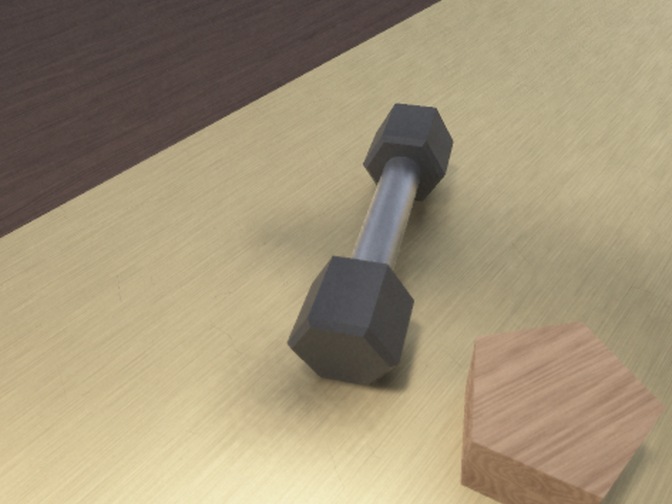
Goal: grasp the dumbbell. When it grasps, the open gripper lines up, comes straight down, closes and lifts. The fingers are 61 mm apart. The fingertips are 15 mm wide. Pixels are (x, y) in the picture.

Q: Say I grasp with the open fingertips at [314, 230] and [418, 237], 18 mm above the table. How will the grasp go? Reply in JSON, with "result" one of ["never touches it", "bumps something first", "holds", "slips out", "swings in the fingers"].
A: {"result": "holds"}
